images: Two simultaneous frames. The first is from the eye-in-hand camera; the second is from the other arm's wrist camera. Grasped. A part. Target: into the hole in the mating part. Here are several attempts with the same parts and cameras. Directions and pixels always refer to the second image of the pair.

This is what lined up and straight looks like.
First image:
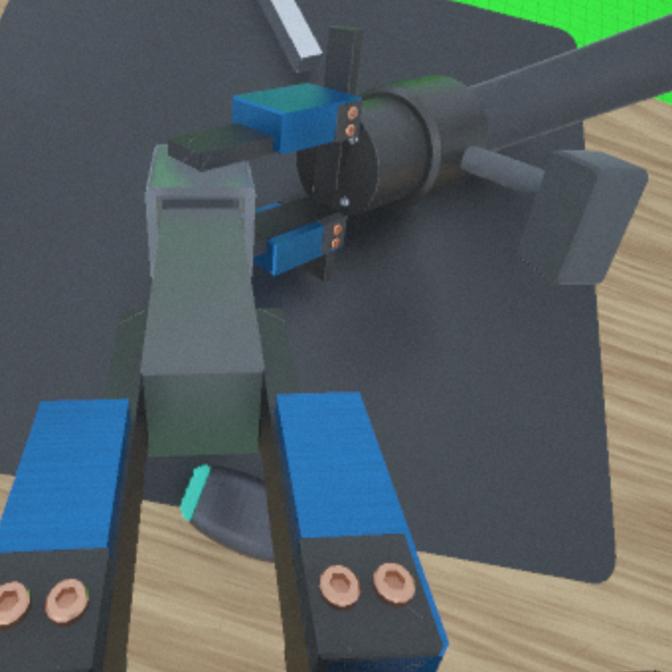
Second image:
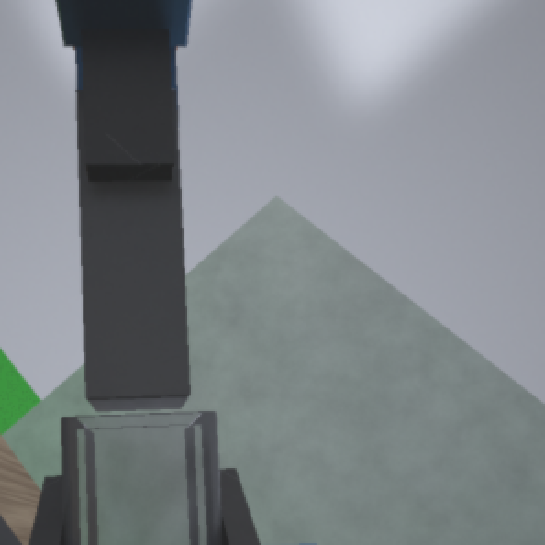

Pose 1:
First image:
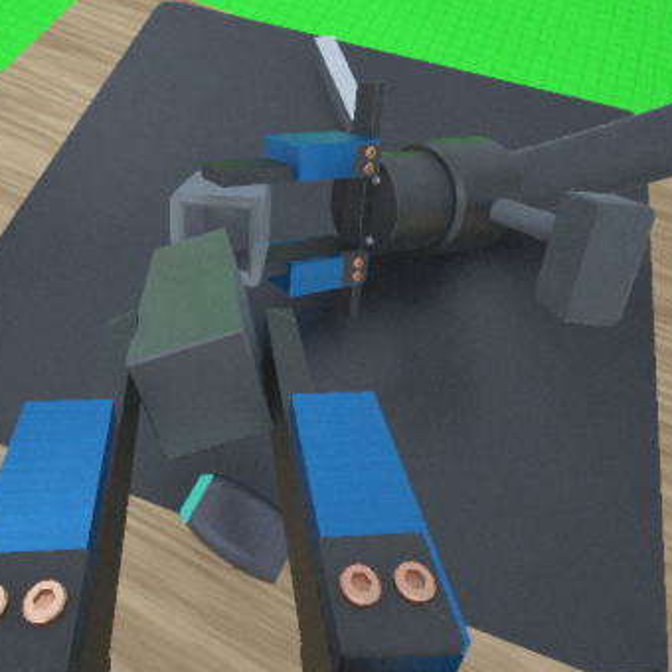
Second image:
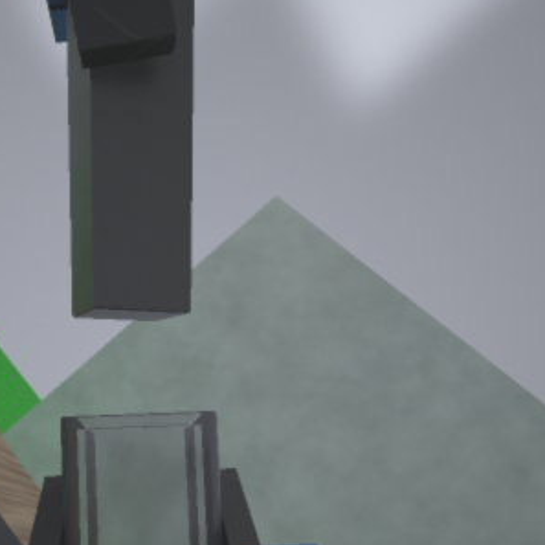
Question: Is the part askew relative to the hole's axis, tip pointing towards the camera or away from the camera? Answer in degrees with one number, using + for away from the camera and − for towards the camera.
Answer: 12
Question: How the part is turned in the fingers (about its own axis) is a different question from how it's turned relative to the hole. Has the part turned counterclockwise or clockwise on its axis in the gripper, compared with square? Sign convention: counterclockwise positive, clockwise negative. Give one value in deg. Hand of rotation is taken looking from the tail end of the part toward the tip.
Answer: 18

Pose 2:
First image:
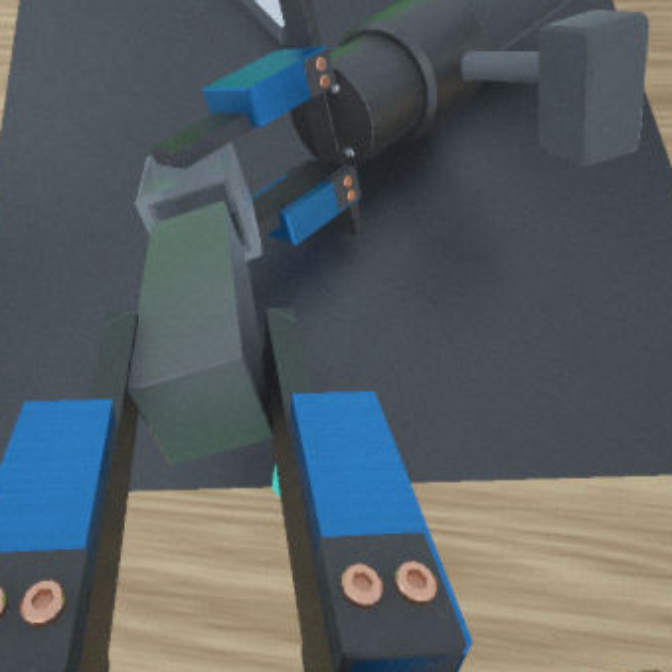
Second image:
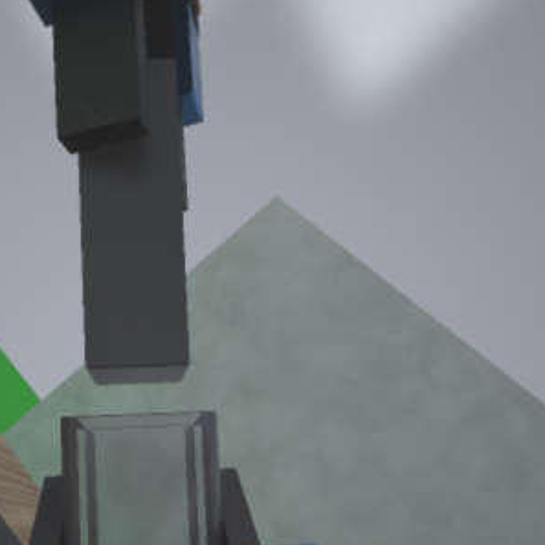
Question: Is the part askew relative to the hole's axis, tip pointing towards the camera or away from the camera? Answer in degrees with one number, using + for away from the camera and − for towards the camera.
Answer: 0
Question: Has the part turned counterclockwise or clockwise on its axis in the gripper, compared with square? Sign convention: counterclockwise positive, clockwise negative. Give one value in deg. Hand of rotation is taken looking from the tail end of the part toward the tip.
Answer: 19

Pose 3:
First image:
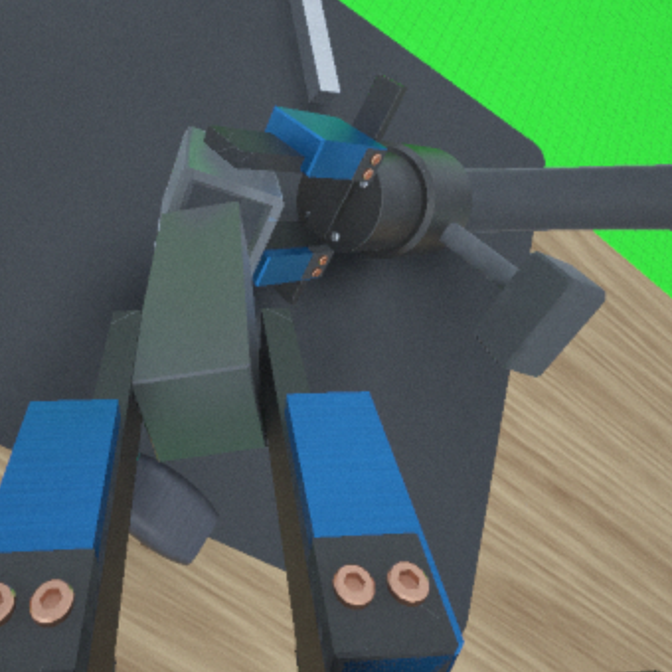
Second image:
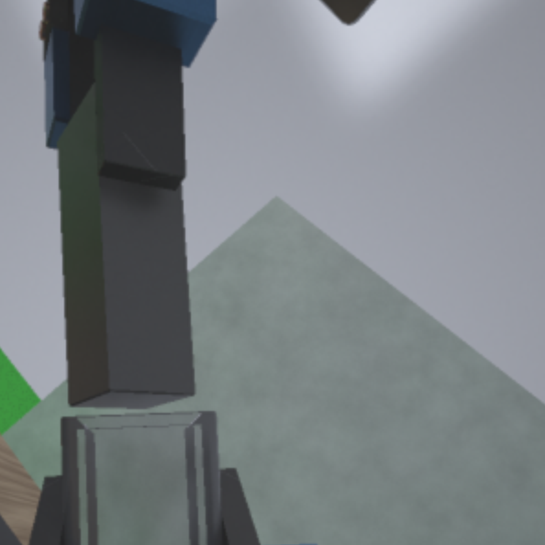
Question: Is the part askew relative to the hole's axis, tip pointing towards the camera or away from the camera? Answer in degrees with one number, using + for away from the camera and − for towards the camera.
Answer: -1
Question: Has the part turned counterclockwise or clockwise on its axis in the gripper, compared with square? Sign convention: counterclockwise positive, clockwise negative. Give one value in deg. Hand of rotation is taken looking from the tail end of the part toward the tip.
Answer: 11
